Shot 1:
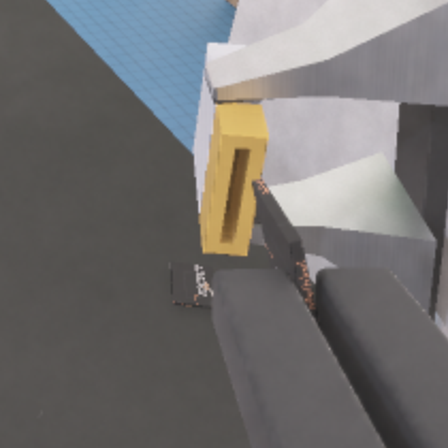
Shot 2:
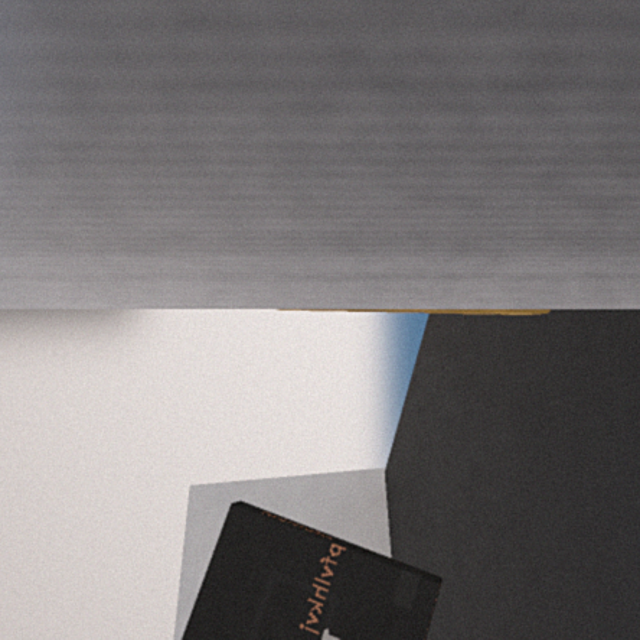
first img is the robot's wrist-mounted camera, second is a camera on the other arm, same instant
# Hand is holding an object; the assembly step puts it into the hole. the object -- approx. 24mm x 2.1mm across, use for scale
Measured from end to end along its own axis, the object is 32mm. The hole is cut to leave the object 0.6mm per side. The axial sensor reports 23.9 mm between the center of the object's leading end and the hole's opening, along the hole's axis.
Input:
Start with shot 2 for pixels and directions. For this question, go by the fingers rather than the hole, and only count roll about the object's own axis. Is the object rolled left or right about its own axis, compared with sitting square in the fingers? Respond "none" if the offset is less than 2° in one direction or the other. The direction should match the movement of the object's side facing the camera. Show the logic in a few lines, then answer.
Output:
Across its leading end, its midline runs from (235, 500) to (441, 579)
Square in the fingers, that would run from (226, 504) to (443, 572)
So it's rolled about 13° left
Answer: Left

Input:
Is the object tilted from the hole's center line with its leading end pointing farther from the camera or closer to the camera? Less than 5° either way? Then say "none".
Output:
none

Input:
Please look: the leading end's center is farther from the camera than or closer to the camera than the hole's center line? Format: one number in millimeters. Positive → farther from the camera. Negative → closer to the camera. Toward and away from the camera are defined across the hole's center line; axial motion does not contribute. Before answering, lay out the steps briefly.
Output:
Shot 2: leading end at (335, 538), hole at (409, 311)
Shot 1: leading end at (269, 238), hole at (234, 197)
Let g be the gap along the axis, d the offset away from shot 2's camera, and s the offset to the right in shot 2
s ≈ -7.4 mm
In shot 2 it looks 23.8 mm out along the axis: 1.0 g + 0.03 d = 23.8
In shot 1 it looks 5.3 mm across the axis (right is positive): -0.97 d - 0.22 s = 5.3
Solving: g = 23.9 mm, d = -3.8 mm
Answer: -3.8

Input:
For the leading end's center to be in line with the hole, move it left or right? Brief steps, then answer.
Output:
Leading end at (335, 538), hole at (409, 311)
Gap along the axis ≈ 23.9 mm
Pushed straight in, it lands at (345, 309)
Its miss has a component of 64.1 px left
Scale that way ≈ 8.68 px/mm
Offset = 64.1 / 8.68 = 7.4 mm
Answer: Right

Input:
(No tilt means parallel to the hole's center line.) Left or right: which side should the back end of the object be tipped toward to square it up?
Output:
Right

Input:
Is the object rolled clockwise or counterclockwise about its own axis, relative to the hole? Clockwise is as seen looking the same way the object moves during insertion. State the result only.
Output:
Counterclockwise

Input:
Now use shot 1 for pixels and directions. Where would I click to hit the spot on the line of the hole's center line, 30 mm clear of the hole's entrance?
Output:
(248, 288)

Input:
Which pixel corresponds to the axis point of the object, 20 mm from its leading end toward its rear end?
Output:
(293, 280)

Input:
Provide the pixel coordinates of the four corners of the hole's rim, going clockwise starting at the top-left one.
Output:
(235, 147), (250, 148), (234, 244), (219, 242)

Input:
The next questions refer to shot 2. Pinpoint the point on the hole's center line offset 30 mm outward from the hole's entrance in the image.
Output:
(401, 586)

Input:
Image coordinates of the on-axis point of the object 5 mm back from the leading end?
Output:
(318, 589)

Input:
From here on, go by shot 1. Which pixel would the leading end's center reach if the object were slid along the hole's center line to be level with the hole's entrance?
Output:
(255, 169)
